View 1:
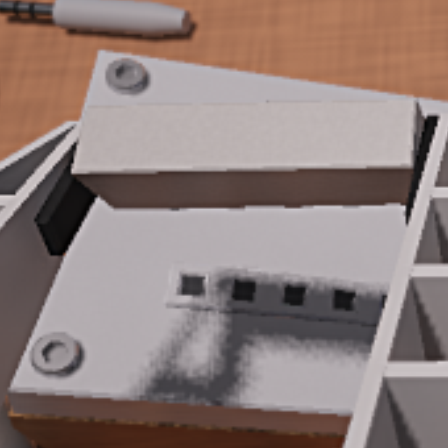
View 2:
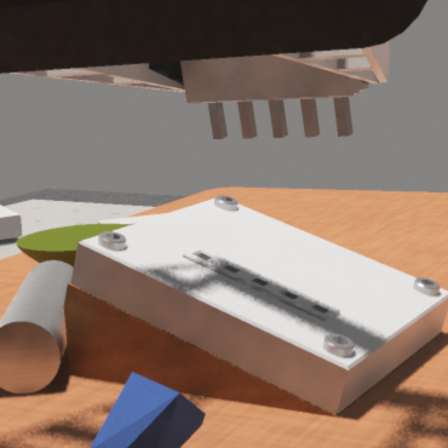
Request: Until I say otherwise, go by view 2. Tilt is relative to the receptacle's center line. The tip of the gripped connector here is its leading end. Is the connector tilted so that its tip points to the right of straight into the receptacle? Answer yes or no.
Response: yes

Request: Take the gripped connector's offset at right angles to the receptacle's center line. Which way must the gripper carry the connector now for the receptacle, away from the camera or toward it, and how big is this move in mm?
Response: Toward the camera, 1.1 mm.

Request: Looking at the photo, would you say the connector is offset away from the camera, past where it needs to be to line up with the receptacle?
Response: Yes

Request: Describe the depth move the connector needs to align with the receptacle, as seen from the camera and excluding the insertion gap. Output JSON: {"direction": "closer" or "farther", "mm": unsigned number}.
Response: {"direction": "closer", "mm": 1.1}

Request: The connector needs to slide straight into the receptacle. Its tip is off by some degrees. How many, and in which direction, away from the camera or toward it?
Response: 2.6 degrees, toward the camera.

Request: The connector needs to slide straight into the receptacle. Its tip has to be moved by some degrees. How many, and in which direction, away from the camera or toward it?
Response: 2.6 degrees, away from the camera.

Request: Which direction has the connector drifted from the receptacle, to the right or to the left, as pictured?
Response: It has drifted to the left.

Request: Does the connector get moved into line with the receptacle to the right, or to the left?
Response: right
